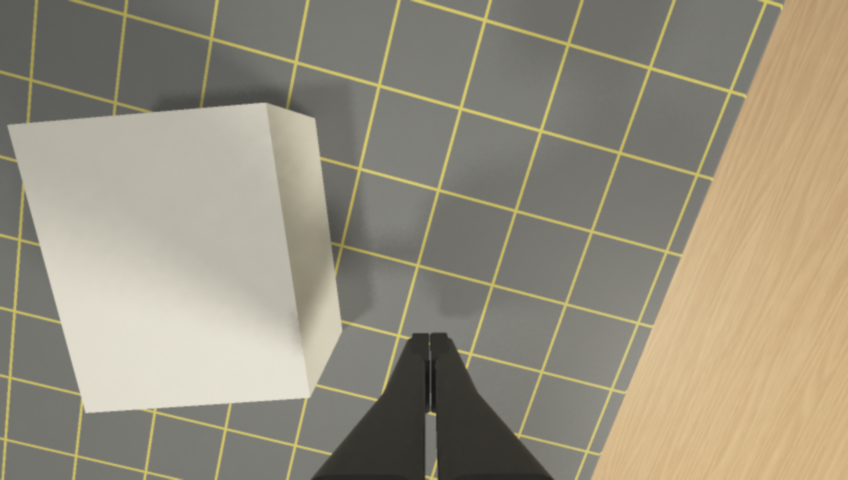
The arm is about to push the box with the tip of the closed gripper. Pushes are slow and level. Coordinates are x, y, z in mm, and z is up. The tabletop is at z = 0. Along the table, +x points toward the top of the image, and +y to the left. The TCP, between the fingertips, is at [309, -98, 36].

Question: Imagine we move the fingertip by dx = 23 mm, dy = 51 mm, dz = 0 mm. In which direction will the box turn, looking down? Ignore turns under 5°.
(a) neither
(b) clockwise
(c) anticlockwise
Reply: a

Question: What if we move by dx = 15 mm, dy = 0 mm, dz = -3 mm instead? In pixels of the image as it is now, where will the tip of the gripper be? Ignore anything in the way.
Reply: [430, 311]

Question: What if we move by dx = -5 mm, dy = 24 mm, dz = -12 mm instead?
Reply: [364, 354]

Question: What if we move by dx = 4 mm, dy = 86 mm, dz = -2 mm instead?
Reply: [173, 343]

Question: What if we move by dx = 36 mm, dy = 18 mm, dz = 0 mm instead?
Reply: [372, 250]

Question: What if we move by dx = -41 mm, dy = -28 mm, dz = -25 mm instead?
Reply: [498, 419]

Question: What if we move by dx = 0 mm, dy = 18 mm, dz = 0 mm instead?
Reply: [375, 356]
